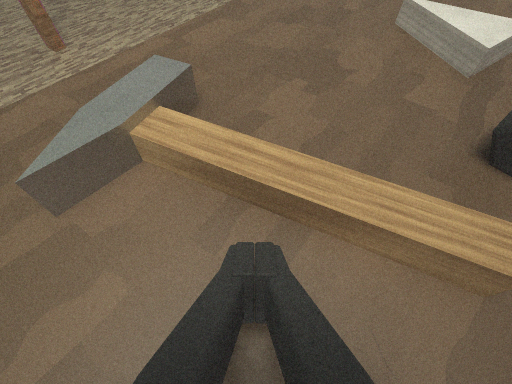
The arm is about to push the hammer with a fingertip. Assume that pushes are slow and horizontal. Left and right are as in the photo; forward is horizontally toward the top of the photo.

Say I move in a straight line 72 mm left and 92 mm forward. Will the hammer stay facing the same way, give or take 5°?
No

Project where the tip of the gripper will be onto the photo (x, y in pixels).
(141, 121)

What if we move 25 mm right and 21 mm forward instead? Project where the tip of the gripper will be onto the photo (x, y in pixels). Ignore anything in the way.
(306, 220)

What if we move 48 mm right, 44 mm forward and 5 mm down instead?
(342, 187)

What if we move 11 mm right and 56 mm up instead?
(296, 184)

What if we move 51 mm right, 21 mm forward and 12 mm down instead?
(355, 232)
